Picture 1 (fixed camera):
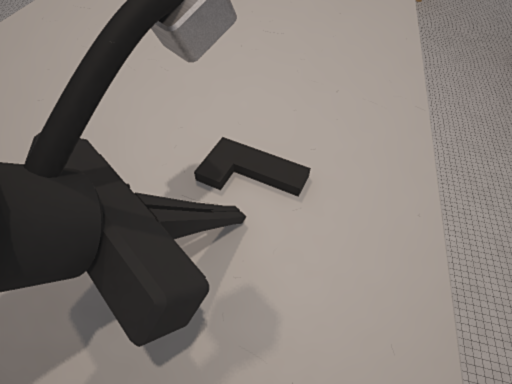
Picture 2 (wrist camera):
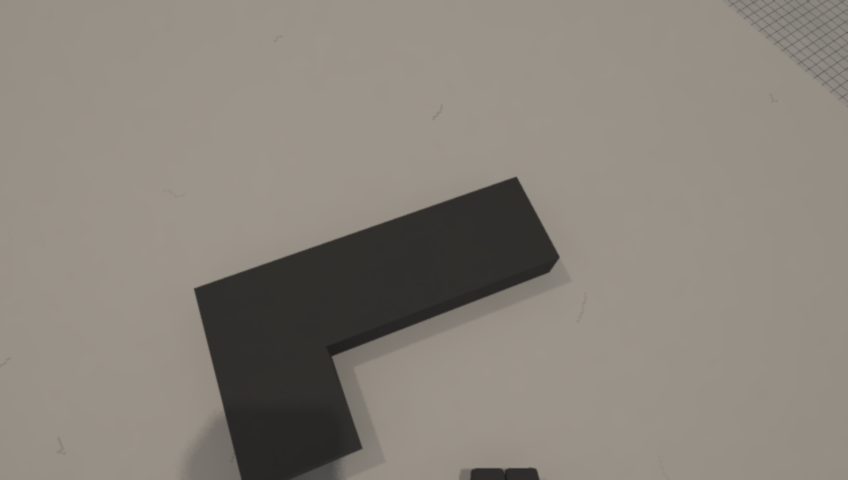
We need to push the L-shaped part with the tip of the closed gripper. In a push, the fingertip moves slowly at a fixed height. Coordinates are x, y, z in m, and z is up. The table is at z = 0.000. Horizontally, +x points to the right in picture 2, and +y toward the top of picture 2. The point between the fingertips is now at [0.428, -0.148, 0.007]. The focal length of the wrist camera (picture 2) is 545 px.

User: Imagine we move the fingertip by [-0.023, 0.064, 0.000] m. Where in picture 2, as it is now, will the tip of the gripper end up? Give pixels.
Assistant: [415, 244]

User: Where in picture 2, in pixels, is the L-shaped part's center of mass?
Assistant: [364, 307]

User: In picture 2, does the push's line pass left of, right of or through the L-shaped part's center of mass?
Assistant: Right of it

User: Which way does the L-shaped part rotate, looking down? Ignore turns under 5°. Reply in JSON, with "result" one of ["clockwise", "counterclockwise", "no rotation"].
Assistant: {"result": "counterclockwise"}
